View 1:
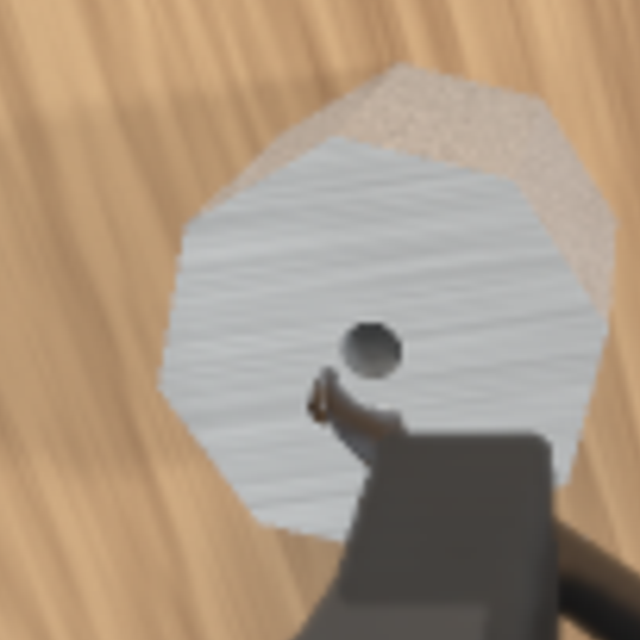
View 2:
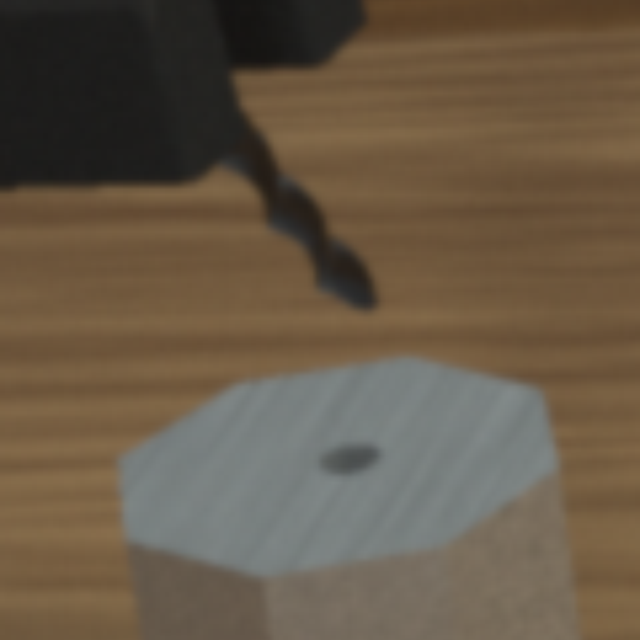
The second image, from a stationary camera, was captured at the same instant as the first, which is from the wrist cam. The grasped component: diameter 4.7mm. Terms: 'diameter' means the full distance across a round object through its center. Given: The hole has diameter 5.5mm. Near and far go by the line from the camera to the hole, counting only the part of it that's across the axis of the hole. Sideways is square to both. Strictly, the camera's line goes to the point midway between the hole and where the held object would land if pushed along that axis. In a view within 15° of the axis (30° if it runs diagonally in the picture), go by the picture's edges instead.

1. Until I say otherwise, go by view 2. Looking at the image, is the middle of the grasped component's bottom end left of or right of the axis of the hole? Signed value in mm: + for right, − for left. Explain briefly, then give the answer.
Leading end at (357, 297), hole at (349, 459)
Gap along the axis ≈ 16.7 mm
Pushed straight in, it lands at (379, 456)
Its miss has a component of 30.0 px right
Scale that way ≈ 11.66 px/mm
Offset = 30.0 / 11.66 = 2.6 mm
Answer: 2.6

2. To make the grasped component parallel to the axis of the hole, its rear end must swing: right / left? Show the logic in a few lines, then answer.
Leading end at (357, 297)
20 mm back along its center line: (274, 193)
If it were straight, that would be at (329, 101)
The difference has a component of 67.6 px left
At about 12.09 px/mm, that's 67.6 / 12.09 = 5.6 mm
Its rear end leans asin(5.6 / 20) = 16° that way, so its leading end points right
Answer: right

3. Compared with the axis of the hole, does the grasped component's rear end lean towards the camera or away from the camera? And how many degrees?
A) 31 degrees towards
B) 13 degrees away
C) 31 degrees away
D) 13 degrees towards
A
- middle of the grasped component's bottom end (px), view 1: (323, 393)
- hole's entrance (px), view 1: (371, 351)
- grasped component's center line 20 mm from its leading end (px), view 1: (443, 480)
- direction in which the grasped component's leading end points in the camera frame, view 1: [-0.55, -0.27, 0.79]
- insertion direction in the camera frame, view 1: [0.01, -0.34, 0.94]
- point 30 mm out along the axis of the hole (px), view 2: (308, 169)
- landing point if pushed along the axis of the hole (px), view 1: (359, 324)
